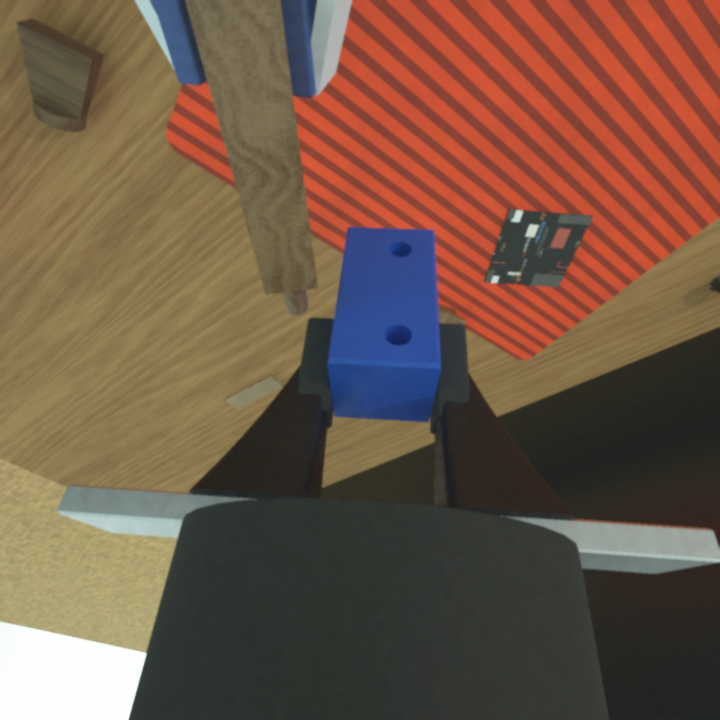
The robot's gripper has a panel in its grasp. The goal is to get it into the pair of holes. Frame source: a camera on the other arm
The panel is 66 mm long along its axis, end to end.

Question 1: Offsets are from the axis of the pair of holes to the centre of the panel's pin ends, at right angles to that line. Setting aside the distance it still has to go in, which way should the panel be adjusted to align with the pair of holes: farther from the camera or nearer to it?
Nearer

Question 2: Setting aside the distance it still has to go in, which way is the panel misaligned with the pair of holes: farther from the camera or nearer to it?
Farther

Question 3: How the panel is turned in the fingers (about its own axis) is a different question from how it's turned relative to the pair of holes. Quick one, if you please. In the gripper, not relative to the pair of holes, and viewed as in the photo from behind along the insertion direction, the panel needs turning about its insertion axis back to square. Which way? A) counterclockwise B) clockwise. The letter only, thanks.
B

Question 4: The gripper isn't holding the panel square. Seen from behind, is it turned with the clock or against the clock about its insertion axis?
It's turned against the clock.

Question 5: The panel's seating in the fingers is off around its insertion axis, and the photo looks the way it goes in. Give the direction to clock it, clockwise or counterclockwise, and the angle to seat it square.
clockwise, 25°

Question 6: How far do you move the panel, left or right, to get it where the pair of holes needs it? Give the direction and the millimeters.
27.4 mm right

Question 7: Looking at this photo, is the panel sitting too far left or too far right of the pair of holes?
It's sitting too far left.

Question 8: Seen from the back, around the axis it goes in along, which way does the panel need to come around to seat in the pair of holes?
Clockwise
